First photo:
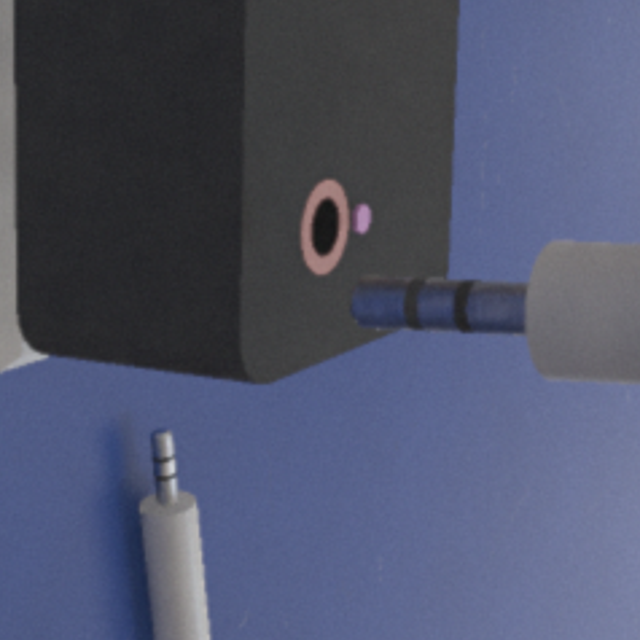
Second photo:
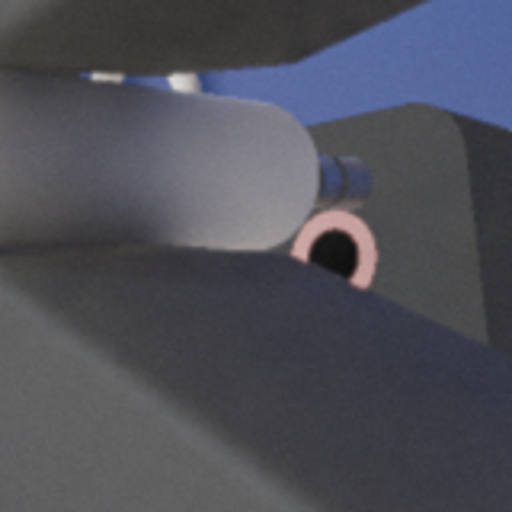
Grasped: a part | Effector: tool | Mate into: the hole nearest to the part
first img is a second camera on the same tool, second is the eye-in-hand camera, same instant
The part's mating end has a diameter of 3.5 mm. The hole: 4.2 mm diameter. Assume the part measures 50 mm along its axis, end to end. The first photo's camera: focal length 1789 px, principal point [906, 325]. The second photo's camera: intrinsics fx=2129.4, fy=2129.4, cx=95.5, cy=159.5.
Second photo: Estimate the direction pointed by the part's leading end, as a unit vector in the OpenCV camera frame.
[0.54, 0.04, 0.84]
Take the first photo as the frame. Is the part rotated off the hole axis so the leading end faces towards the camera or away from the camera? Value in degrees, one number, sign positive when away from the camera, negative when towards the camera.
3
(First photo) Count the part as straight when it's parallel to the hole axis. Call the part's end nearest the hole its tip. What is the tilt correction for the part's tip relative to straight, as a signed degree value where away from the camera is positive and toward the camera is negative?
-3°
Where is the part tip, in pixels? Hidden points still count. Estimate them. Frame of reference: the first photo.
[358, 301]
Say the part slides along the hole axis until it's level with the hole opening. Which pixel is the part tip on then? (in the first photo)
[289, 292]
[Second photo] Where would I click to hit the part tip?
[352, 183]
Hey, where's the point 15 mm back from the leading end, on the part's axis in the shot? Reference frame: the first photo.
[569, 311]
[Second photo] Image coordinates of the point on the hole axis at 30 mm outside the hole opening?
[78, 213]
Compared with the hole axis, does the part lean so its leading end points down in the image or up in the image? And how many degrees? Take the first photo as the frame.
Down, 4°
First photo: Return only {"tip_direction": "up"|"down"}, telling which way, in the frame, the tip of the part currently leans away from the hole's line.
{"tip_direction": "down"}
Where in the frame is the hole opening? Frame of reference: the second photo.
[333, 258]
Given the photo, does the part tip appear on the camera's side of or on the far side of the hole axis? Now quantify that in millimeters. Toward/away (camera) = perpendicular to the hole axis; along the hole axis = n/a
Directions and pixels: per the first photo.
Camera's side, 3.8 mm
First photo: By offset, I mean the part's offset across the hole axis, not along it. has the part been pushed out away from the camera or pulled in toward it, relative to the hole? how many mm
pulled in toward the camera, 3.8 mm
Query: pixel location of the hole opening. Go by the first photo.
[324, 227]
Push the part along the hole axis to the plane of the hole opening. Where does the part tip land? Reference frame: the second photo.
[388, 192]
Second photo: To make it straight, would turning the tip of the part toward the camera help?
Yes
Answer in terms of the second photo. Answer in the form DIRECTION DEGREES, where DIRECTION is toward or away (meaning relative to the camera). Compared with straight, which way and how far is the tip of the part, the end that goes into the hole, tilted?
away 4
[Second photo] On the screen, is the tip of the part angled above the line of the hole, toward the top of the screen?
Yes
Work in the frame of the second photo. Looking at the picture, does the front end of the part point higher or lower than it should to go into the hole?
higher
